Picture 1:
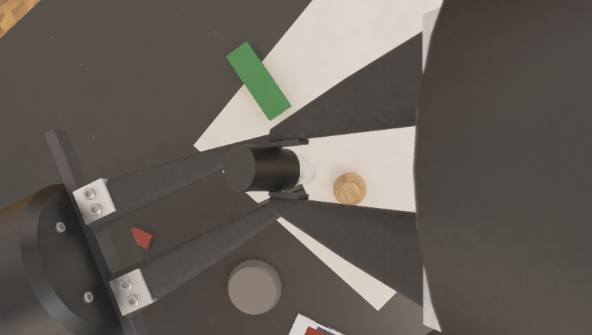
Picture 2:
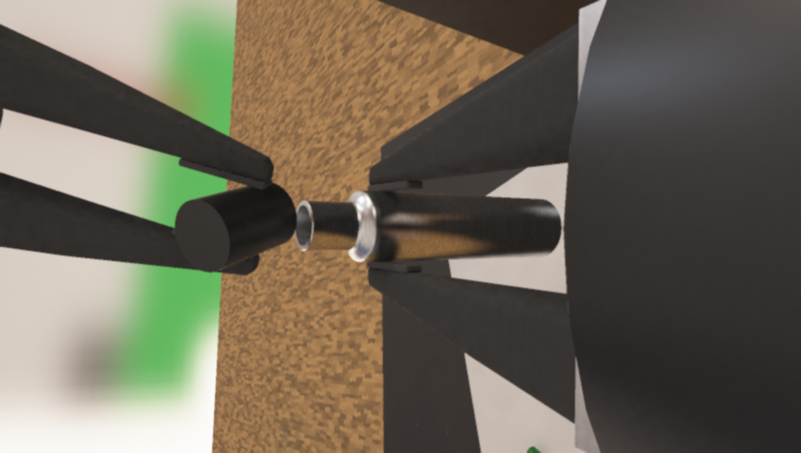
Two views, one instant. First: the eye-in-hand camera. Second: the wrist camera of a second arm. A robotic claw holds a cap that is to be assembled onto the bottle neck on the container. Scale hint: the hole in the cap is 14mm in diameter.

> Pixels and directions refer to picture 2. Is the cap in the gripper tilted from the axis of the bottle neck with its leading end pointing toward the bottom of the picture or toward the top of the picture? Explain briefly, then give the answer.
Leading end at [271, 213]
20 mm back along its center line: [213, 232]
If it were straight, that would be at [190, 211]
The difference has a component of 20.5 px toward the bottom of the picture
At about 4.27 px/mm, that's 20.5 / 4.27 = 4.8 mm
Its rear end leans asin(4.8 / 20) = 14° that way, so its leading end points toward the top of the picture
Answer: up

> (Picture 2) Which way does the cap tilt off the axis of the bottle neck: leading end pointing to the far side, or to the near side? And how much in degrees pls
30 deg to the far side

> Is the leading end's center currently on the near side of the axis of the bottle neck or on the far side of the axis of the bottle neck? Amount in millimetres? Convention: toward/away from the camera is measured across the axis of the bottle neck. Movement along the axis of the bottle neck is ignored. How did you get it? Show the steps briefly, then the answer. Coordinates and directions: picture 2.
Picture 2: leading end at [271, 213], bottle neck at [302, 225]
Picture 1: leading end at [284, 169], bottle neck at [271, 169]
Let g be the gap along the axis, d the offset away from picture 2's camera, and s the offset downward in picture 2
s ≈ -3.0 mm
In picture 2 it looks 7.9 mm out along the axis: 0.93 g + 0.36 d = 7.9
In picture 1 it looks -5.4 mm out along the axis: 0.22 g - 0.88 d + 0.42 s = -5.4
Solving: g = 6.1 mm, d = 6.2 mm
Answer: 6.2 mm to the far side
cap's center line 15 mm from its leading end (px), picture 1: [256, 168]
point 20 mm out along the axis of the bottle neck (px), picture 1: [258, 168]
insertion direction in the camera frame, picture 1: [0.16, 0.01, 0.99]
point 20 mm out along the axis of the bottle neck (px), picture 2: [222, 224]
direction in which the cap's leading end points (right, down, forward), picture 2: [0.47, -0.24, 0.85]
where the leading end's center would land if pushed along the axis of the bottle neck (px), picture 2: [294, 213]
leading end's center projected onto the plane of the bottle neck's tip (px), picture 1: [287, 169]
